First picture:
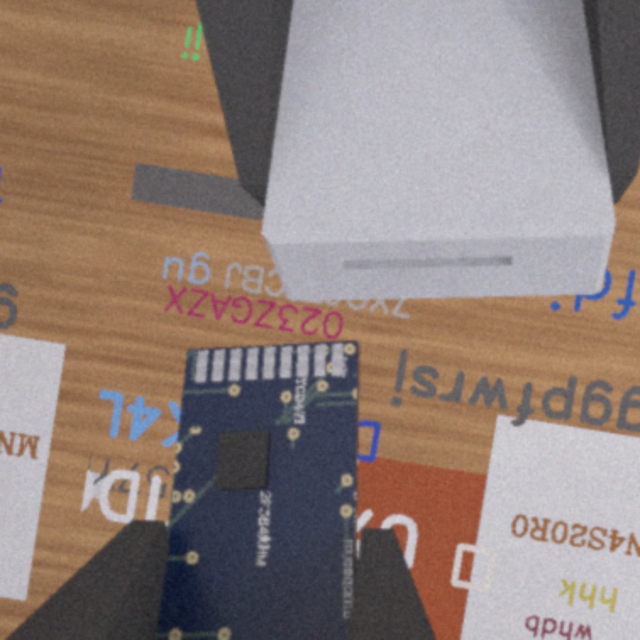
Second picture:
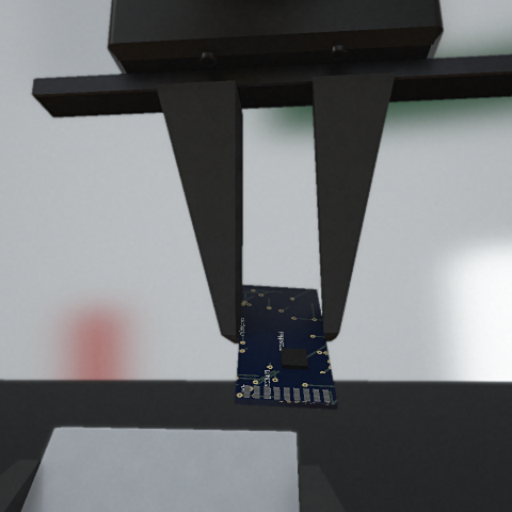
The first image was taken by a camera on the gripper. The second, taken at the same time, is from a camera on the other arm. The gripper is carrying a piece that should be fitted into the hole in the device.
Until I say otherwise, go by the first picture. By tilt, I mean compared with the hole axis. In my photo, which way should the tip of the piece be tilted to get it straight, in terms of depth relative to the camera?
Away from the camera
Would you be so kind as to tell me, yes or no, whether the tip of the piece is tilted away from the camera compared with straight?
No
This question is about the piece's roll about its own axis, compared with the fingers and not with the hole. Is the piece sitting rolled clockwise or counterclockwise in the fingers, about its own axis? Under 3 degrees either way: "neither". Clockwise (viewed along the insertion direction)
counterclockwise
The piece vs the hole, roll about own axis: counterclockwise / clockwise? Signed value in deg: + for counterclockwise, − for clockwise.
3
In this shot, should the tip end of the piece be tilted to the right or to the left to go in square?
It should be tilted to the right.
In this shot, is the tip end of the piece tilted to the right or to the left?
It's tilted to the left.
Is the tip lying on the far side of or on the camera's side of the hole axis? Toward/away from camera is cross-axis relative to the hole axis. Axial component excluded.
far side
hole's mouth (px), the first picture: [427, 263]
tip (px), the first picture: [273, 346]
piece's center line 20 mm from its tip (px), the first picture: [261, 530]
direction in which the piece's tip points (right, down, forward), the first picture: [-0.02, -0.88, 0.47]
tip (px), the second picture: [286, 404]
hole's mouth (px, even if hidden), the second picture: [187, 448]
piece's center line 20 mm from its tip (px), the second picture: [282, 343]
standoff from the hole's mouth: 10 mm
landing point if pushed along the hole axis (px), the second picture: [287, 451]
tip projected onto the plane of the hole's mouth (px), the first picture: [282, 268]
